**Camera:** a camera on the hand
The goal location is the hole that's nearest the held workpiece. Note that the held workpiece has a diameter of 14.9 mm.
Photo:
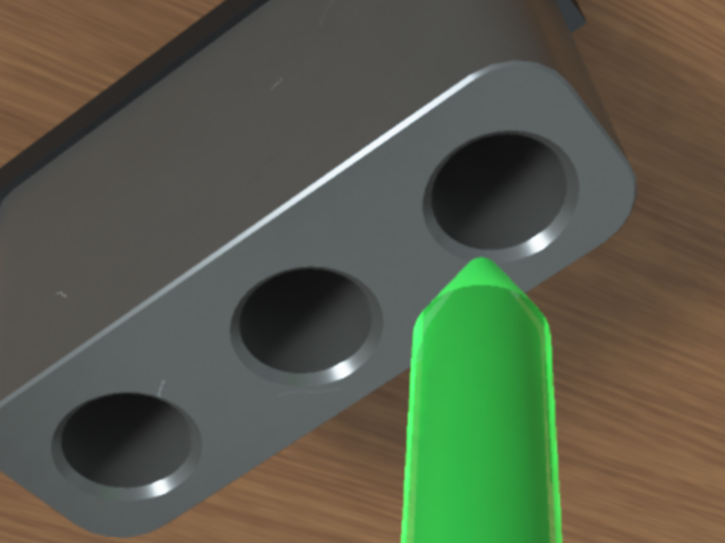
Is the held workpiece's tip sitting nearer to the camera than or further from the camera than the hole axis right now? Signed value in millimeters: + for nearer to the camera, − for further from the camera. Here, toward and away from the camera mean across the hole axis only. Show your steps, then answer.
Leading end at [481, 271], hole at [501, 199]
Gap along the axis ≈ 25.3 mm
Pushed straight in, it lands at [445, 151]
Its miss has a component of 62.7 px nearer to the camera
Scale that way ≈ 6.46 px/mm
Offset = 62.7 / 6.46 = 9.7 mm
=> +9.7

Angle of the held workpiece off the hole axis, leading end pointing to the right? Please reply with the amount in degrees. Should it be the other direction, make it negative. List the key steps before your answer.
Leading end at [481, 271]
30 mm back along its center line: [481, 441]
If it were straight, that would be at [535, 448]
The difference has a component of 48.5 px to the left
At about 9.98 px/mm, that's 48.5 / 9.98 = 4.9 mm
Its back end leans asin(4.9 / 30) = 9° that way, so its leading end points to the right
=> +9

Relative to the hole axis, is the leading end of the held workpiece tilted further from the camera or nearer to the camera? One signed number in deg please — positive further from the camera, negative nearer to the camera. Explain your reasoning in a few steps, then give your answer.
Leading end at [481, 271]
30 mm back along its center line: [481, 441]
If it were straight, that would be at [535, 448]
The difference has a component of 19.6 px nearer to the camera
At about 7.12 px/mm, that's 19.6 / 7.12 = 2.8 mm
Its back end leans asin(2.8 / 30) = 5° that way, so its leading end points further from the camera
=> +5
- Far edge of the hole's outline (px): [517, 251]
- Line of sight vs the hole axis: 36 deg
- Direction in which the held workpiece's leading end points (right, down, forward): [0.00, -0.63, 0.77]
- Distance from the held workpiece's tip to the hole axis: 10.9 mm
